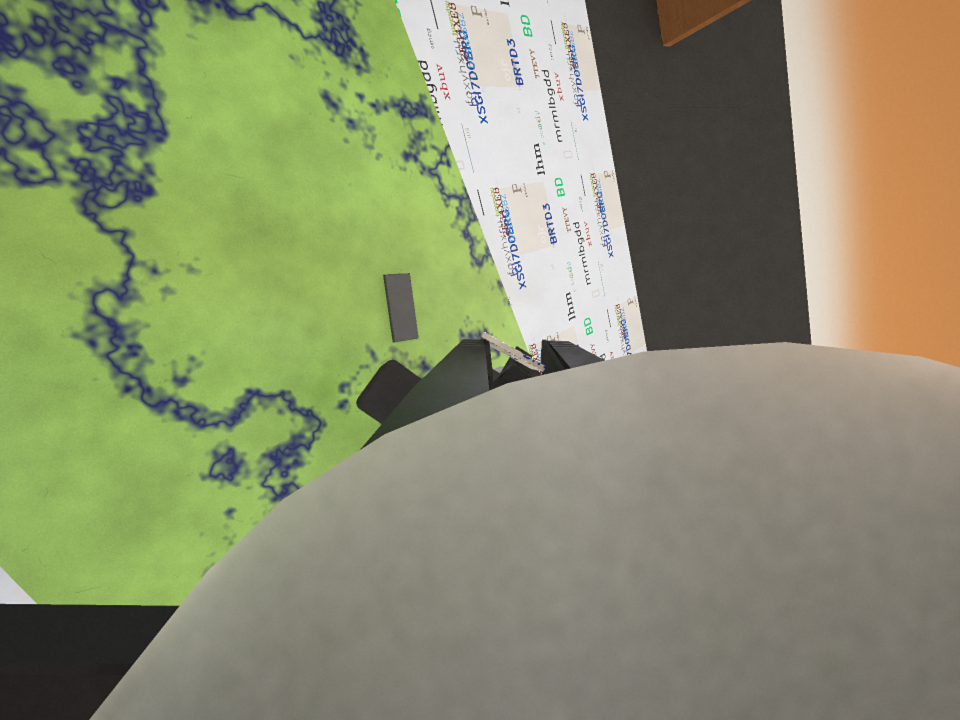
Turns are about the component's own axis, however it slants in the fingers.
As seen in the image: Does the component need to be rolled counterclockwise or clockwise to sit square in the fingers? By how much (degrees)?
counterclockwise, 28°
